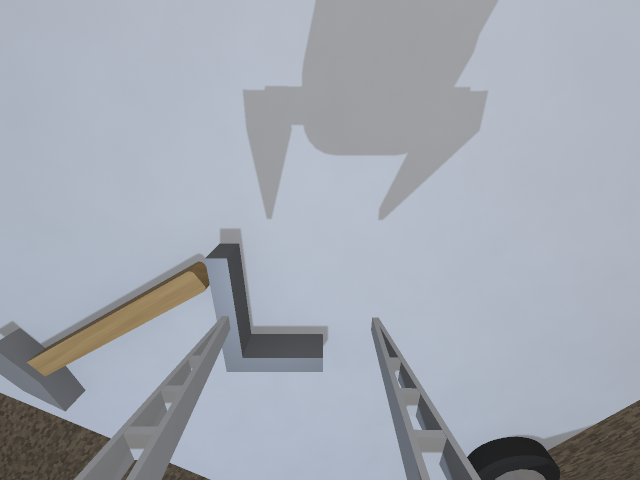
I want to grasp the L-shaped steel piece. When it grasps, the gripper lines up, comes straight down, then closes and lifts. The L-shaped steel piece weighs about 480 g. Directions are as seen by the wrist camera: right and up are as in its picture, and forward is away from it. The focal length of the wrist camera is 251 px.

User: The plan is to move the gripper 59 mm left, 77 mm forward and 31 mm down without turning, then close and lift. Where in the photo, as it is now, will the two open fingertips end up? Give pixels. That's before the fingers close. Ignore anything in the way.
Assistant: (190, 330) and (277, 330)

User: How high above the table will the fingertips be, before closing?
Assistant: 14 mm

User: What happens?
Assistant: It's held firmly, and lifts cleanly.

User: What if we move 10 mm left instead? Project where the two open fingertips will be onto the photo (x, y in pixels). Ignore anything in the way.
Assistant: (210, 322) and (352, 323)

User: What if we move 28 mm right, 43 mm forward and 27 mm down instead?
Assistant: (295, 342) and (400, 343)

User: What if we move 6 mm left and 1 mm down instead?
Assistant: (216, 323) and (359, 325)

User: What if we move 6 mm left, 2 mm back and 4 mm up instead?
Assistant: (215, 314) and (360, 316)

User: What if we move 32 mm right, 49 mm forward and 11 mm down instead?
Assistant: (301, 315) and (403, 316)

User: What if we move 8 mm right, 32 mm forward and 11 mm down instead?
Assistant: (261, 323) and (374, 324)

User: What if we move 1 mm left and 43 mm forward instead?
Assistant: (251, 301) and (356, 302)
